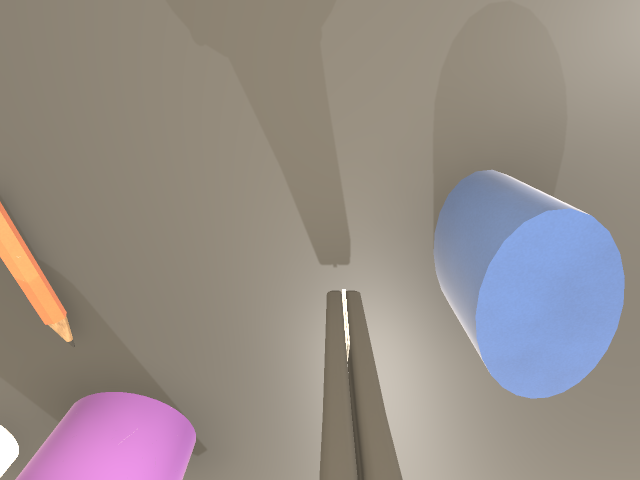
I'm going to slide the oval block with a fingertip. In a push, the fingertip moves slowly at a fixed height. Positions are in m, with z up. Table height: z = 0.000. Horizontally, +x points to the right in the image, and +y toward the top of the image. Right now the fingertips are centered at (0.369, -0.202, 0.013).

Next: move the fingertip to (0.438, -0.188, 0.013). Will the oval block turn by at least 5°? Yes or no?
No
